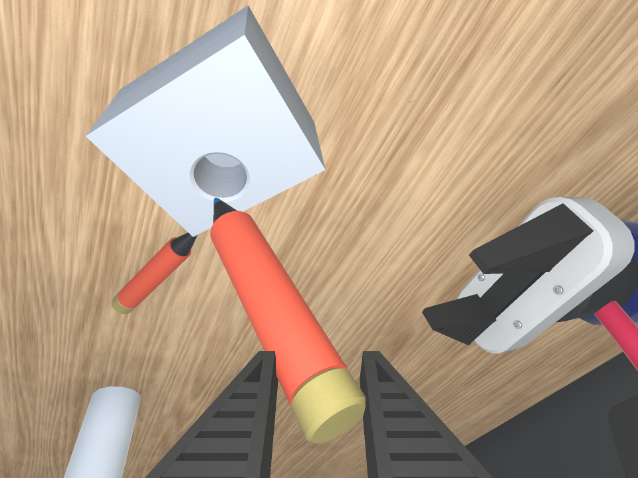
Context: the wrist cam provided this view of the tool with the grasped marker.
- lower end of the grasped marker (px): (215,199)
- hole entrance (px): (220,178)
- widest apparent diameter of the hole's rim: 54 px
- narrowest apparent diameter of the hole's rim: 43 px
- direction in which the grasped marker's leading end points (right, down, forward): [-0.47, -0.59, 0.65]
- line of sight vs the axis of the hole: 33 deg
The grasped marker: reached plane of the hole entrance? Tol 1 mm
no
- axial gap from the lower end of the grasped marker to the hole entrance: 22 mm
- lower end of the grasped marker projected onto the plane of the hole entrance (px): (220,169)
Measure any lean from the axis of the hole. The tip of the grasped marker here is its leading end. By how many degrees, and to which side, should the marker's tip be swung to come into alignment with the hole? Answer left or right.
21 degrees, right
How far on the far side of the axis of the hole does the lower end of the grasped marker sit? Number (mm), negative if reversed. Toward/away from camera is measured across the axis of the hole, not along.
-5
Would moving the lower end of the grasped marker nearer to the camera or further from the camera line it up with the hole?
further
